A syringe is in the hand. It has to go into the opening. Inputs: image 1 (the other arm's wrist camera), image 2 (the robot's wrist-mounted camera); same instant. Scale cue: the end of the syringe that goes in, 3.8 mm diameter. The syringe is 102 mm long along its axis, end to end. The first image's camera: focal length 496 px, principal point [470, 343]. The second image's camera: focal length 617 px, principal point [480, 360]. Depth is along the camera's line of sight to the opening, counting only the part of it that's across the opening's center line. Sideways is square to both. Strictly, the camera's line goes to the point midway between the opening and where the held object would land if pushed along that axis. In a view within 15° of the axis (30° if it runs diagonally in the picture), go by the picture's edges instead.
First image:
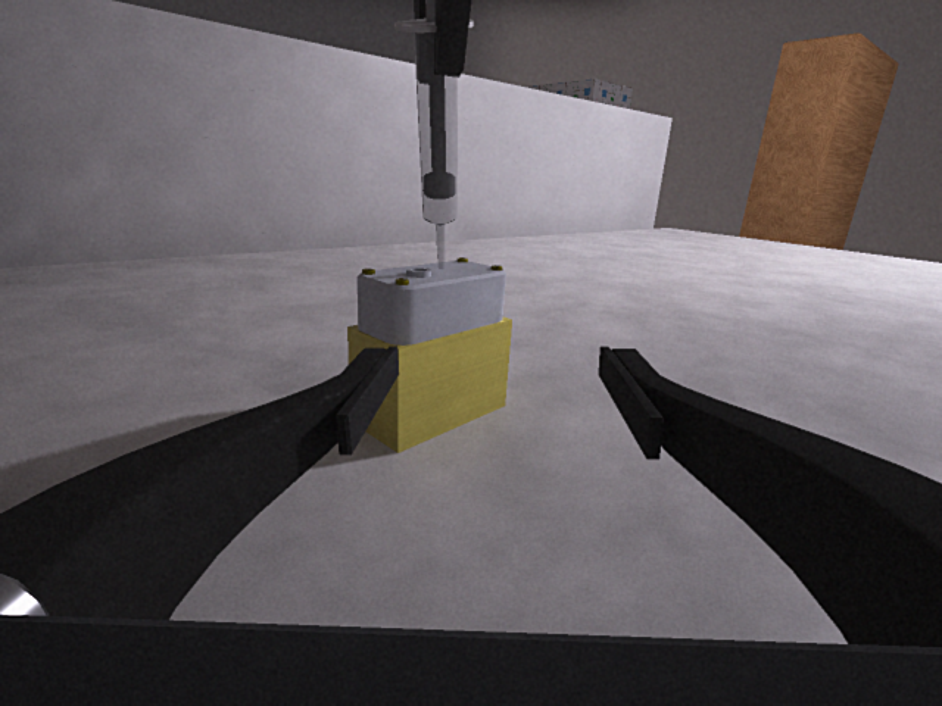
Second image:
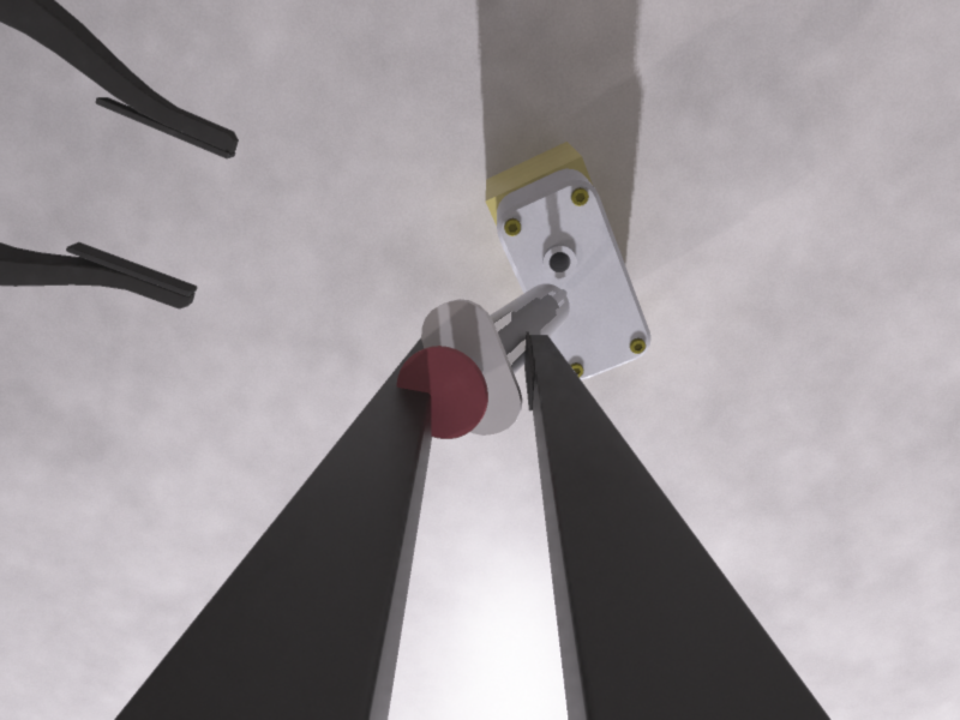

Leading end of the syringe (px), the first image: [441, 267]
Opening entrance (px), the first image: [418, 269]
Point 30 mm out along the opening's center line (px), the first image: [420, 193]
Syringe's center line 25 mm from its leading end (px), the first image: [440, 210]
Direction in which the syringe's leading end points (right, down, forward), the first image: [-0.01, 0.77, 0.63]
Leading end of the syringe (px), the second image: [562, 293]
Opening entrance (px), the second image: [559, 262]
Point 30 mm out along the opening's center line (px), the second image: [570, 294]
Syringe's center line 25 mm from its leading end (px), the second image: [544, 308]
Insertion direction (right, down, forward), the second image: [0.02, -0.43, 0.90]
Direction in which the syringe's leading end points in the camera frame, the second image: [0.32, -0.26, 0.91]
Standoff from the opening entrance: 0.7 mm
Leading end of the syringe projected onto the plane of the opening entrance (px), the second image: [562, 293]
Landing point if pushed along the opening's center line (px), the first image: [441, 268]

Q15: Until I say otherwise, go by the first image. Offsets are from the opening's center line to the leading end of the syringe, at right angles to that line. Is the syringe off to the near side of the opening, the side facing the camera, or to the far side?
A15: far

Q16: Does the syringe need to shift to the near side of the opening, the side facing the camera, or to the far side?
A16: near

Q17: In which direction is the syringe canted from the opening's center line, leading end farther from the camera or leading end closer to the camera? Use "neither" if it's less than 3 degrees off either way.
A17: Farther

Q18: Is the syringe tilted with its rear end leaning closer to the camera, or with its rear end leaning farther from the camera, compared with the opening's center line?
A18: Closer

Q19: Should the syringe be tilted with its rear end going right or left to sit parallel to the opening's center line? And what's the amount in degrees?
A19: 3 degrees right

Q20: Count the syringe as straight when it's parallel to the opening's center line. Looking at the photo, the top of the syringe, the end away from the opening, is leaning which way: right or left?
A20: left

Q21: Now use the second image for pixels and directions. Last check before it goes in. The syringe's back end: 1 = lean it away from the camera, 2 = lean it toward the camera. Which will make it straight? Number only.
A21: 1

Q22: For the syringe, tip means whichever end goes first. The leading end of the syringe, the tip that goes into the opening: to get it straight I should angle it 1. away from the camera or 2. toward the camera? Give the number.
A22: 2
